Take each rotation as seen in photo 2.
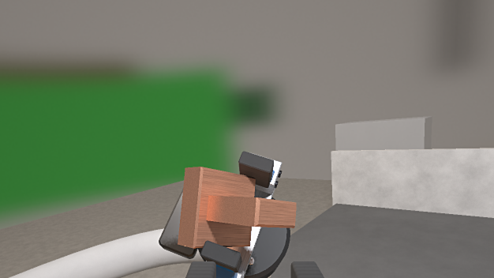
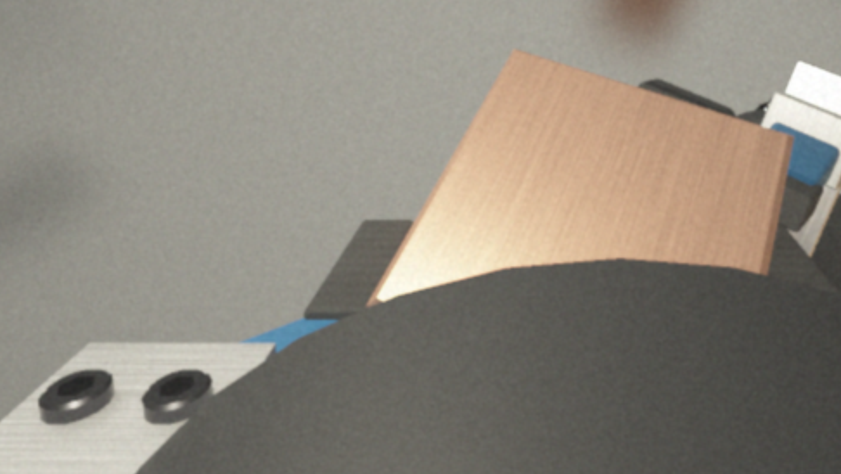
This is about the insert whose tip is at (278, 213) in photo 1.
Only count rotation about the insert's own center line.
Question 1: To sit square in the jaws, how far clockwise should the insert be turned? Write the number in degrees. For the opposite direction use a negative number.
-22.1
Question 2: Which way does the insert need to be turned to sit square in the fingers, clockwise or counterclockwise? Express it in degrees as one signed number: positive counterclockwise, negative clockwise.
22.1
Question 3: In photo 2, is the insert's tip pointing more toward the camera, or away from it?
away
